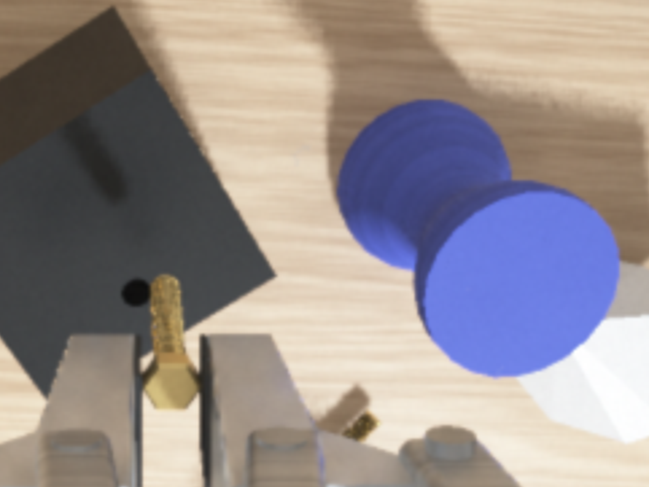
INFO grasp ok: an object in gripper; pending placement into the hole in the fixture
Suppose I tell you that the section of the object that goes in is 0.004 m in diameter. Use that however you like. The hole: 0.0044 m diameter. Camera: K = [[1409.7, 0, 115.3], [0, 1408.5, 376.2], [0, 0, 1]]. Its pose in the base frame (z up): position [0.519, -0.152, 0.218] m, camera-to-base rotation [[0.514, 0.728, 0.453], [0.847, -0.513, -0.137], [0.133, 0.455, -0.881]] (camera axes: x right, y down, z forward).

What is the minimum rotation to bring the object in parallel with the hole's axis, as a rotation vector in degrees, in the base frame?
[-7, 3, 0]
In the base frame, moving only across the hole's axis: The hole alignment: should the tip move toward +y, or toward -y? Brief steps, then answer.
Move to the right ≈ -3.8 mm, along [0.20, 0.98, 0.00]
Move away from the viewer ≈ 3.6 mm, along [0.98, -0.20, 0.00]
y: -3.8 × 0.98 + 3.6 × -0.2 = -4.4 mm
So: -y
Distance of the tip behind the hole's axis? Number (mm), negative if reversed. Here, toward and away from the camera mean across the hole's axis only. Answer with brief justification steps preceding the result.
Tip at [164, 287], hole at [136, 292]
Gap along the axis ≈ 9.2 mm
Pushed straight in, it lands at [154, 261]
Its miss has a component of 23.0 px toward the viewer
Scale that way ≈ 6.47 px/mm
Offset = 23.0 / 6.47 = 3.6 mm
So: -3.6
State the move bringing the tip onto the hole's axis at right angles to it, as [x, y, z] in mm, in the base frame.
[2.7, -4.5, 0.0]
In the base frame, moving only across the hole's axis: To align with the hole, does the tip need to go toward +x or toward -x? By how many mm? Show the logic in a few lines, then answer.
Move to the right ≈ -3.8 mm, along [0.20, 0.98, 0.00]
Move away from the viewer ≈ 3.6 mm, along [0.98, -0.20, 0.00]
x: -3.8 × 0.2 + 3.6 × 0.98 = 2.8 mm
So: +x, 2.8 mm
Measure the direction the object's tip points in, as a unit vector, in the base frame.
[0.05, 0.13, -0.99]
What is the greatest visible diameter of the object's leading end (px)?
29 px
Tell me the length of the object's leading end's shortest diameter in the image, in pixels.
26 px
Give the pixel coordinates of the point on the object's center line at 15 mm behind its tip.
[168, 339]
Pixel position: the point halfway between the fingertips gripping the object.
[170, 389]
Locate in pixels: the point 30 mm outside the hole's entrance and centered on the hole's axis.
[172, 391]
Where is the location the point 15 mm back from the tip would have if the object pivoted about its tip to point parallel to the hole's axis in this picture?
[184, 336]
